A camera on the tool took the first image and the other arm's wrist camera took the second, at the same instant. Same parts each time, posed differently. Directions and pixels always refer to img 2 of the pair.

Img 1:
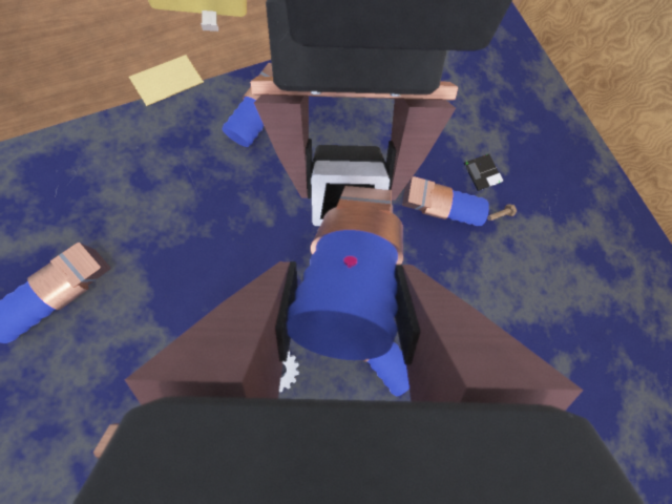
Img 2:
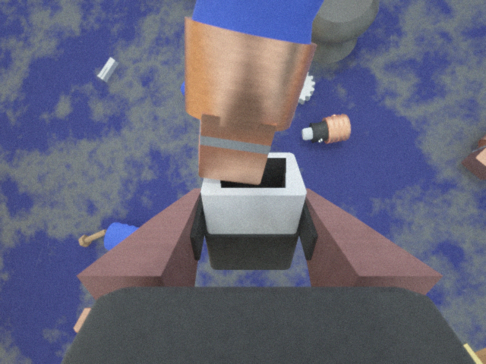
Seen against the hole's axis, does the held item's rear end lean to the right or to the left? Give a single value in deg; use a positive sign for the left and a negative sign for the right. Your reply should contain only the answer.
-10
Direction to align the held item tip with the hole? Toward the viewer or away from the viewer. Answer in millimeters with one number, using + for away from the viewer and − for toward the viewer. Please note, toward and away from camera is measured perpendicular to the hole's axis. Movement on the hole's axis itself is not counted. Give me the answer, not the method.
0
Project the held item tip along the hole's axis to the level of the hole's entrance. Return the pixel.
(230, 171)

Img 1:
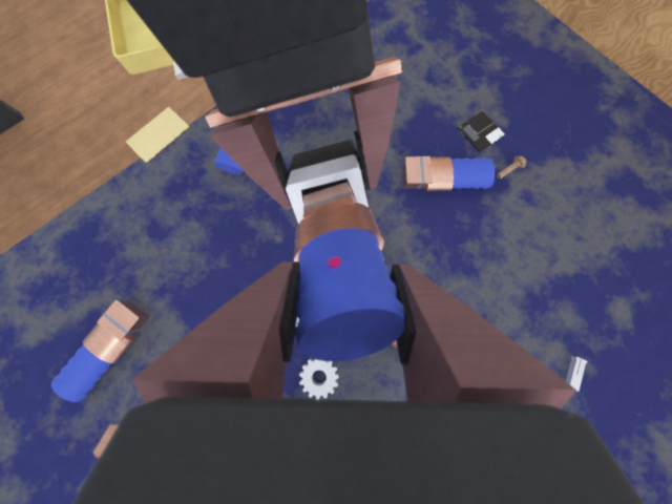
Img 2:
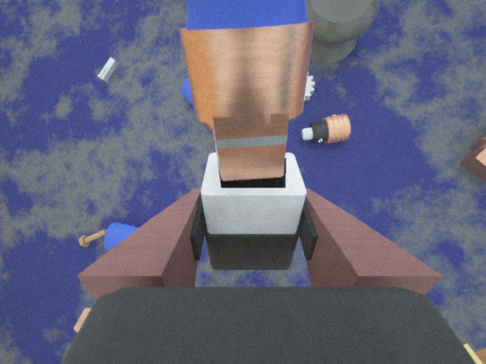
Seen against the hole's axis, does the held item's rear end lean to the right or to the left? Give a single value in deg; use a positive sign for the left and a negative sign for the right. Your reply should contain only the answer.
3
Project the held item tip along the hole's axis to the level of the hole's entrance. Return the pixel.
(250, 171)
